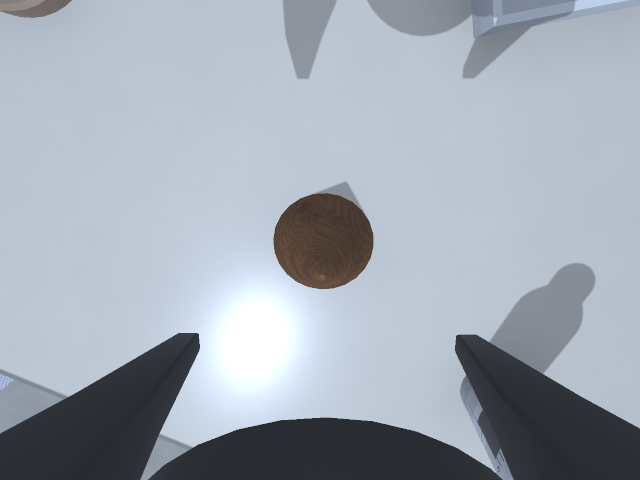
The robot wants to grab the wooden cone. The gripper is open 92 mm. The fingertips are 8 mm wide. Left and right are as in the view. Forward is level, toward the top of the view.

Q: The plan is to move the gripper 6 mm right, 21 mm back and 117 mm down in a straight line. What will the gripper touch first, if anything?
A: Nothing
